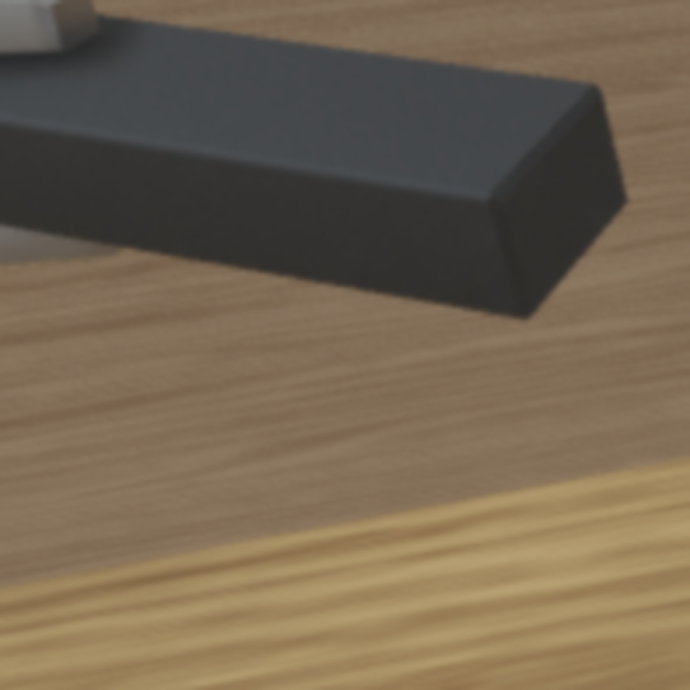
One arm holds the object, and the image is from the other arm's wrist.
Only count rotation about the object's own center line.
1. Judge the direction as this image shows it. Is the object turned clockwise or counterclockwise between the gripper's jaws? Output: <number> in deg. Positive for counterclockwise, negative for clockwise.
11
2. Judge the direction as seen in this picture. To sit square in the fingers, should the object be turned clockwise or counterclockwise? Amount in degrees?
Clockwise, 11°
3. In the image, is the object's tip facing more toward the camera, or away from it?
Toward
